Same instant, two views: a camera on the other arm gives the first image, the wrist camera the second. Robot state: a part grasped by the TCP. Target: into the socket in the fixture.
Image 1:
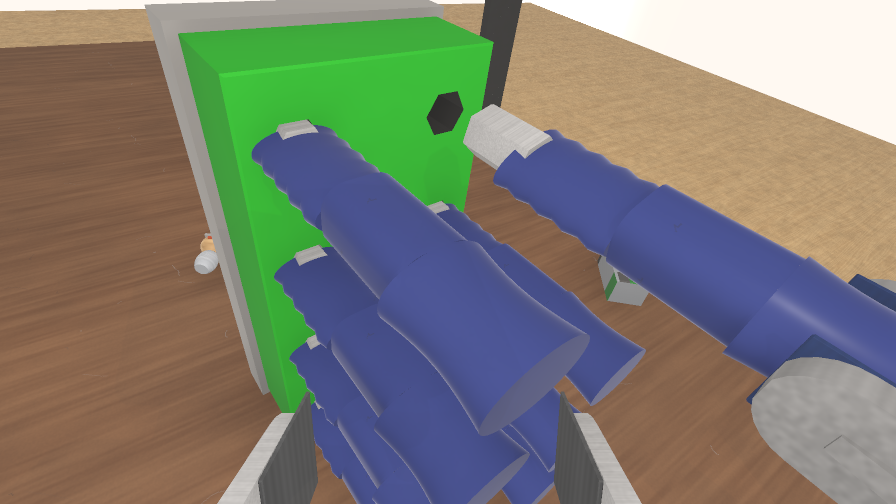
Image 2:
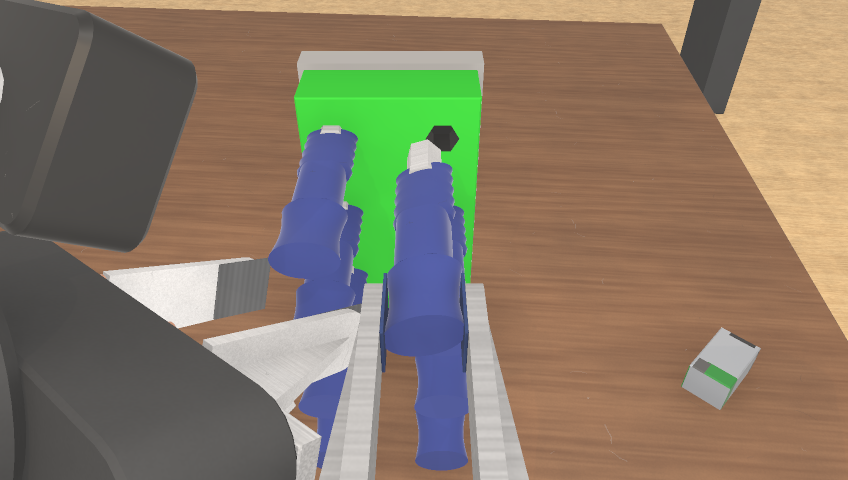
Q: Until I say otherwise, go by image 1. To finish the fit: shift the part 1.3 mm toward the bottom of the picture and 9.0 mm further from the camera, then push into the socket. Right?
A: Not yet. Roll the part 17° clockwise, as seen from its rear end. Then make that move, and slide it straight in.
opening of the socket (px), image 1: (445, 113)
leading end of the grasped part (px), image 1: (482, 129)
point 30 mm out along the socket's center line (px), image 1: (527, 165)
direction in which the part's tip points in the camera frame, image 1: [-0.63, -0.56, 0.54]
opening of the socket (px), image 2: (442, 138)
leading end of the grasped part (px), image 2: (424, 153)
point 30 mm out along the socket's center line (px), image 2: (444, 183)
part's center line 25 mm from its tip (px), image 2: (424, 195)
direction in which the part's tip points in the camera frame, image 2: [0.00, -0.63, 0.78]
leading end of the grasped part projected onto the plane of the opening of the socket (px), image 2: (424, 124)
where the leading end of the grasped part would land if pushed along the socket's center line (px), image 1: (426, 95)
